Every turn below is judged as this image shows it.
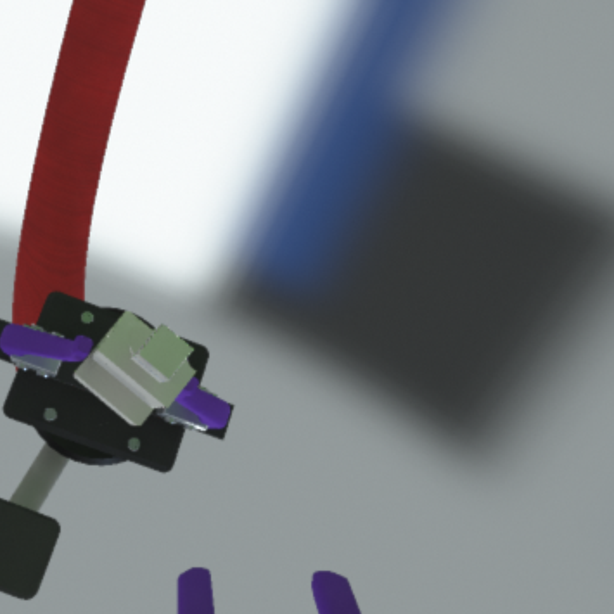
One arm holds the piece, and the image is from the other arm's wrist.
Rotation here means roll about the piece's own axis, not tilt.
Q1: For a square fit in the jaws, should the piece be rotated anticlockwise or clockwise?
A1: anticlockwise
